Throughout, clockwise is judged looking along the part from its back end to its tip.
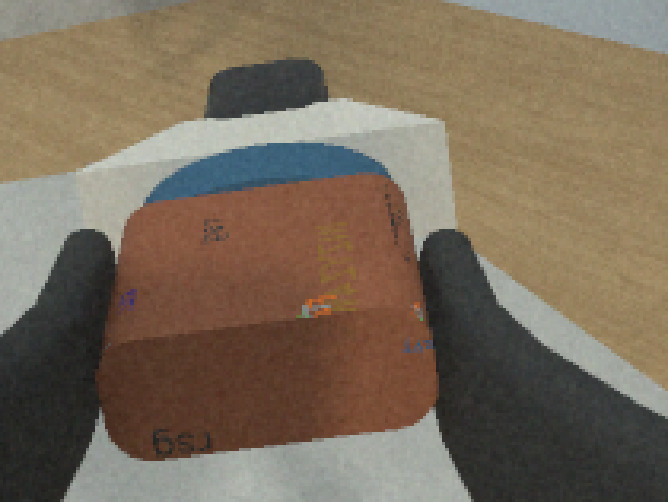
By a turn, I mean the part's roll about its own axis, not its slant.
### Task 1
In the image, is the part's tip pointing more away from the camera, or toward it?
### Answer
away
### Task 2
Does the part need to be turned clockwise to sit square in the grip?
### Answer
yes
